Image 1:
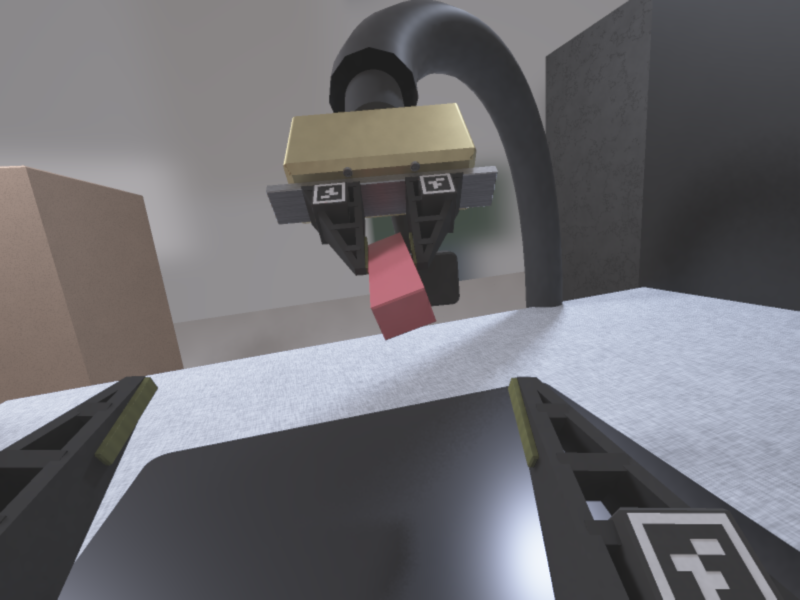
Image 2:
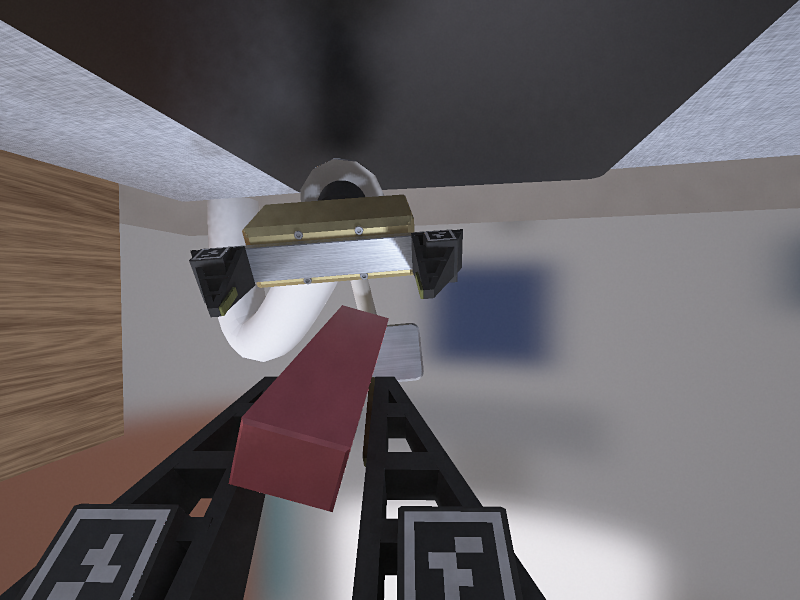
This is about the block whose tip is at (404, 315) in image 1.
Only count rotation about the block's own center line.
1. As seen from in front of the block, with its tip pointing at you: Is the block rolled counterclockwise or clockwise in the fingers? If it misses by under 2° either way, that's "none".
Counterclockwise
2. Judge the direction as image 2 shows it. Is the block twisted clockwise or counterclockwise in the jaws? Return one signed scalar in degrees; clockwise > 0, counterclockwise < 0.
16
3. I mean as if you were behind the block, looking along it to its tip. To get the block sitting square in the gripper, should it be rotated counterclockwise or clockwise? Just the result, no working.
Counterclockwise
